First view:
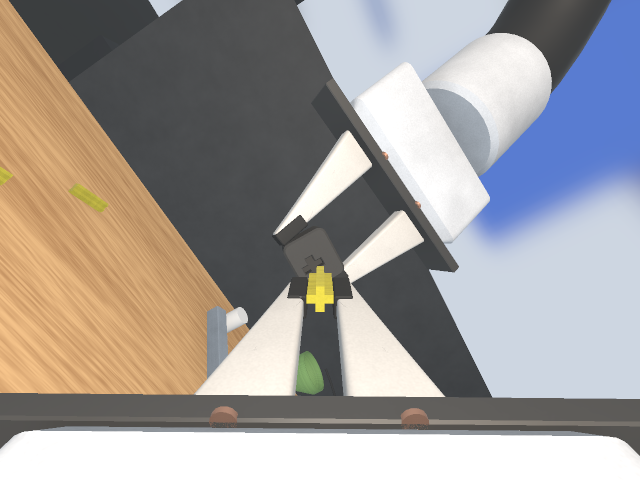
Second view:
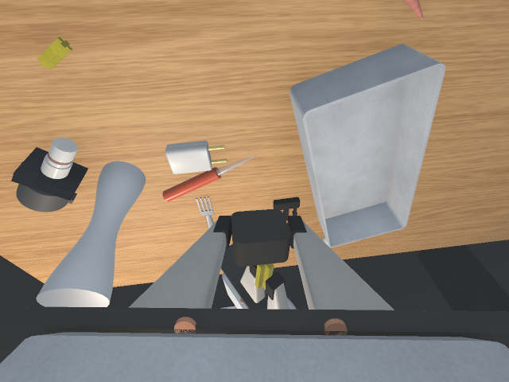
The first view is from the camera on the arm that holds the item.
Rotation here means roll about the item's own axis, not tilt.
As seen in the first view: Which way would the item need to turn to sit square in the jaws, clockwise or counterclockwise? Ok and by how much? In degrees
0°
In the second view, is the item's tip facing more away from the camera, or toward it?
Toward
